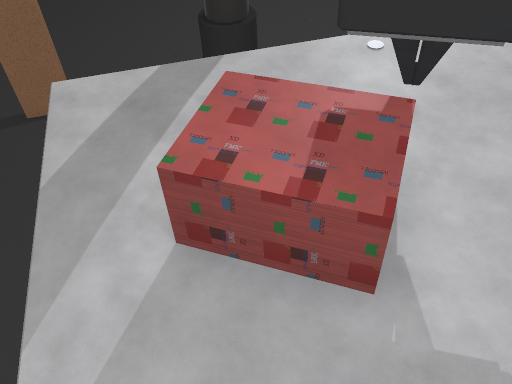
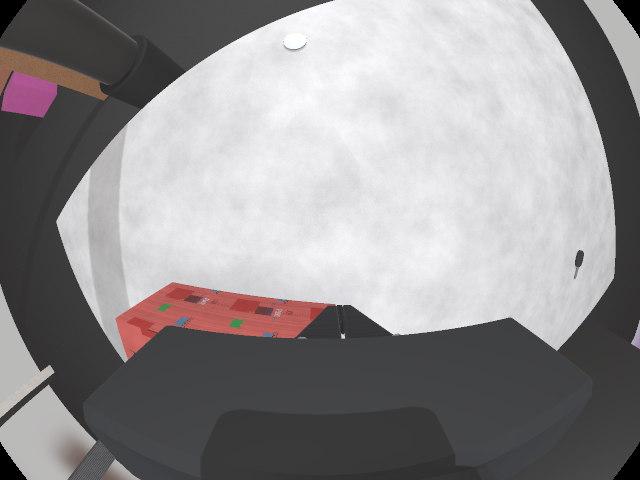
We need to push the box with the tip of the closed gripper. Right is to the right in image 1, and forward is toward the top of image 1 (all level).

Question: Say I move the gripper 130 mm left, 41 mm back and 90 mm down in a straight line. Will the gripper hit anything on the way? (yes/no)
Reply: yes
